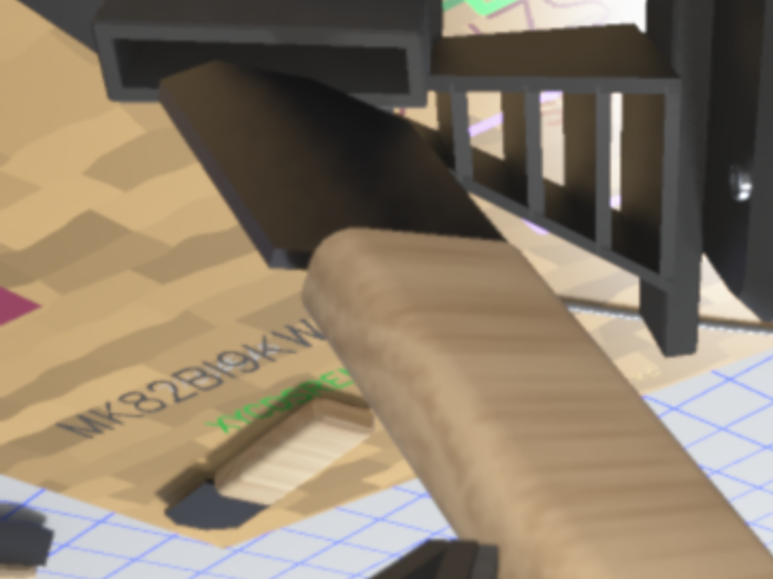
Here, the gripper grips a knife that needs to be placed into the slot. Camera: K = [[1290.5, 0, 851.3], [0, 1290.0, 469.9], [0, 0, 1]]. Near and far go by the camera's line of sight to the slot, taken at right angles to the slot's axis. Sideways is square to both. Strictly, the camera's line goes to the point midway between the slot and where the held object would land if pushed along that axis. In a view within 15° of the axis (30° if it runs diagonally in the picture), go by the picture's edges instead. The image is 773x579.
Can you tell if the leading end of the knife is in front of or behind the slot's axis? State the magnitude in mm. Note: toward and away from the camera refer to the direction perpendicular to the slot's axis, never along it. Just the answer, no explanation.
0 mm
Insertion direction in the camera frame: [-0.23, -0.61, 0.76]
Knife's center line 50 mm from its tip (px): (463, 340)
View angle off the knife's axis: 34°

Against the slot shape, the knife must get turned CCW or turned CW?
CCW
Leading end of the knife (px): (263, 73)
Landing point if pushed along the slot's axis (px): (266, 65)
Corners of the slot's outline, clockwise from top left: (110, 38), (406, 47), (410, 94), (122, 88)
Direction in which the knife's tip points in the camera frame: [-0.59, -0.65, 0.48]
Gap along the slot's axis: 3 mm
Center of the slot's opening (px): (266, 67)

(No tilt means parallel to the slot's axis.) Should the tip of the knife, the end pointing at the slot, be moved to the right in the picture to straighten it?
Yes
